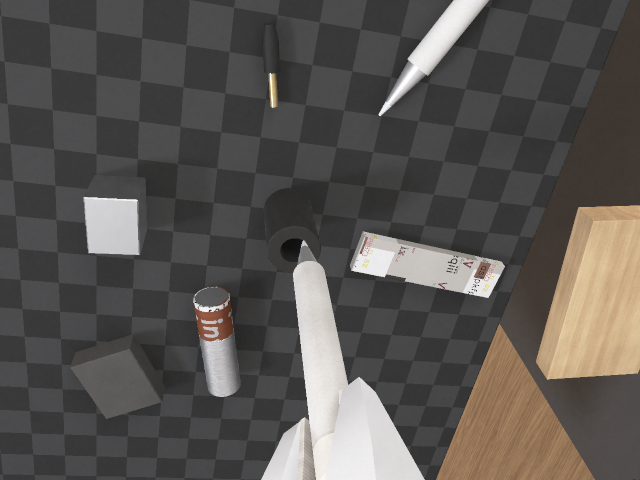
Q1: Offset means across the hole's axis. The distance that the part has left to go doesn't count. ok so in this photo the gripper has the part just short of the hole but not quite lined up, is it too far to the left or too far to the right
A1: too far to the right
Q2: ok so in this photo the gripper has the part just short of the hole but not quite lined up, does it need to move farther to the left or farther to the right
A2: farther to the left
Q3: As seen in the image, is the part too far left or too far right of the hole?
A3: Too far right
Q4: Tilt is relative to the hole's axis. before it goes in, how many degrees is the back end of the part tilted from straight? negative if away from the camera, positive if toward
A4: +3°
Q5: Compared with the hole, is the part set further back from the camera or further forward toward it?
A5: Further forward
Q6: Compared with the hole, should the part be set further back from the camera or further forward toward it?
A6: Further back
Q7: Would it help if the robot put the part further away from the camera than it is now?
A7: Yes
